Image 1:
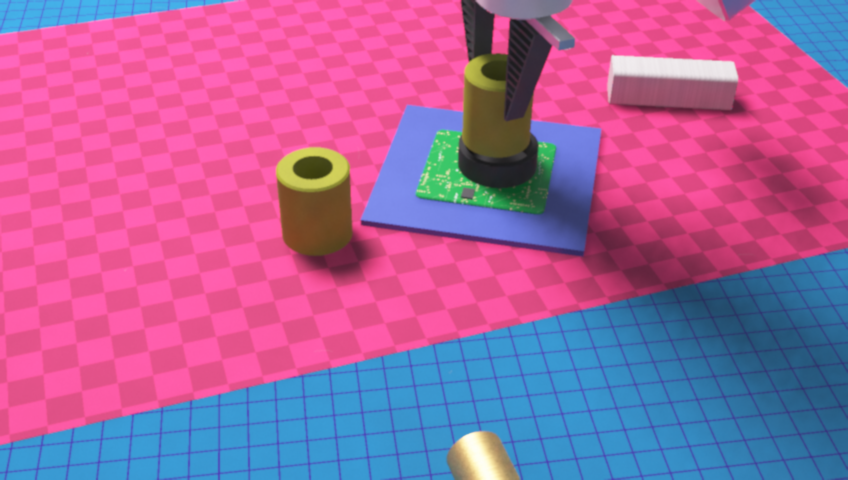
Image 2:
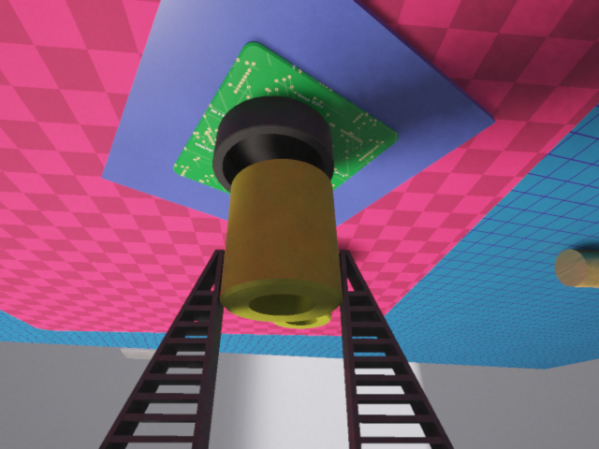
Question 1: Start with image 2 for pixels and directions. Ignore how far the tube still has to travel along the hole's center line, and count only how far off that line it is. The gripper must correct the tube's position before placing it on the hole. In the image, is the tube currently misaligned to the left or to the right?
To the right
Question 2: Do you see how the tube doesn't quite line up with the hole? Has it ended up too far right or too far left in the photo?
It's ended up too far right.
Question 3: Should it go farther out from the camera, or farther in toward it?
Farther in toward the camera, 3.7 mm.
